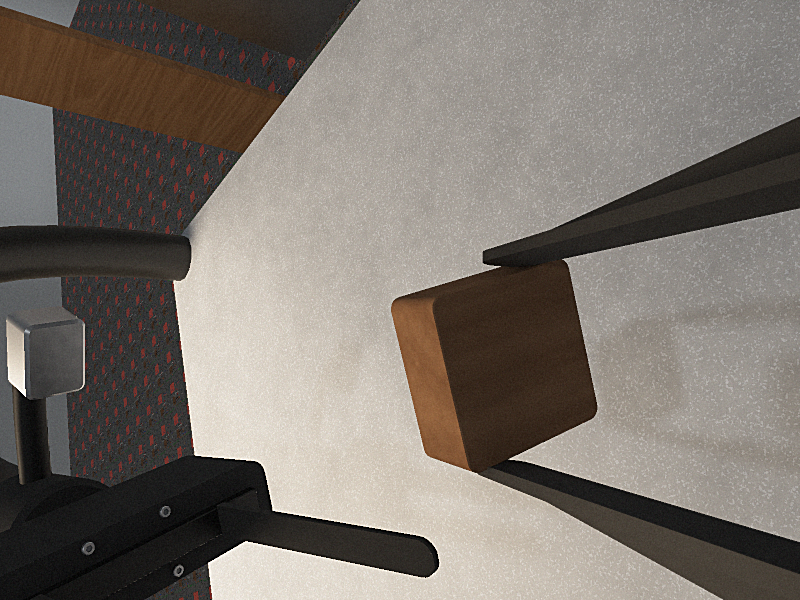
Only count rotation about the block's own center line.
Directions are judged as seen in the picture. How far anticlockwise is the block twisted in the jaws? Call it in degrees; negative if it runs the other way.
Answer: 19

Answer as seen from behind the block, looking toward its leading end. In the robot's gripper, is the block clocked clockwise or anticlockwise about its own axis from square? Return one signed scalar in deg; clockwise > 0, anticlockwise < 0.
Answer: -19
